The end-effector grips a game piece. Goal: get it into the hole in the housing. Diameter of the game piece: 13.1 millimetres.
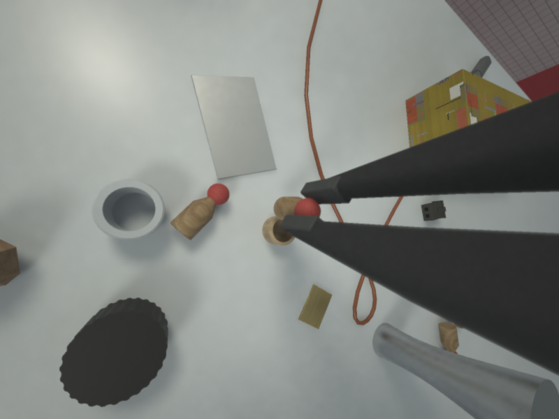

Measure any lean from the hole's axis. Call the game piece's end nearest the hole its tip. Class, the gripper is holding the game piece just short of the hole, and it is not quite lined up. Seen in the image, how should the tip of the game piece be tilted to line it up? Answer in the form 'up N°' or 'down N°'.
down 7°
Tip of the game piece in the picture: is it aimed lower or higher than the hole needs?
higher
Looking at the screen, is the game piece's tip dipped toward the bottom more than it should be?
No
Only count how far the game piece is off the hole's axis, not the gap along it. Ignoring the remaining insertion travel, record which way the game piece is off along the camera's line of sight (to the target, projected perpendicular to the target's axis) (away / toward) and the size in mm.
Toward, 1.5 mm
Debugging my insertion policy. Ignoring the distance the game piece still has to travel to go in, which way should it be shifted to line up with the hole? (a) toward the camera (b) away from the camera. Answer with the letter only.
b
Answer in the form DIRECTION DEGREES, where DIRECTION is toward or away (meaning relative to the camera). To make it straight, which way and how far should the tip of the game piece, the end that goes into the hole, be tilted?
toward 6
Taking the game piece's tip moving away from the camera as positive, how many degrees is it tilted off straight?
6°
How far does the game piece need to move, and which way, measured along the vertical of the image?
12.2 mm toward the bottom
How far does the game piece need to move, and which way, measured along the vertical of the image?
12.2 mm toward the bottom
